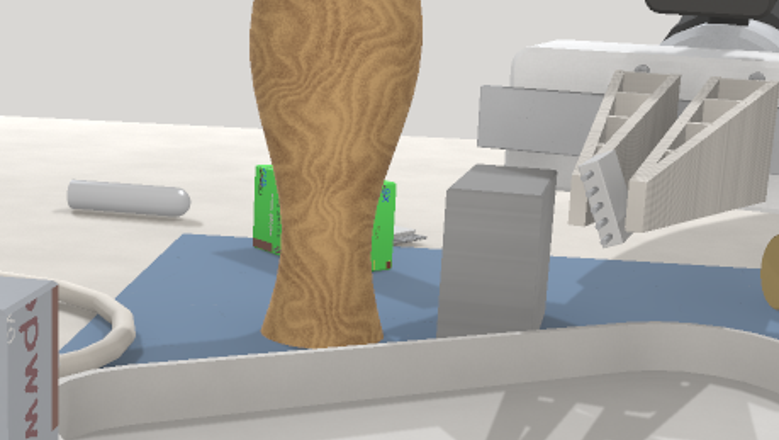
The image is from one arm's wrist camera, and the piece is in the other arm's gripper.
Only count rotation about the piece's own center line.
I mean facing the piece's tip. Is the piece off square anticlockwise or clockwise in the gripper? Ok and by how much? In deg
22.0 degrees anticlockwise

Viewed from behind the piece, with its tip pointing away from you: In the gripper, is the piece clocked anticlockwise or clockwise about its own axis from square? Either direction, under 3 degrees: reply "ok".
clockwise
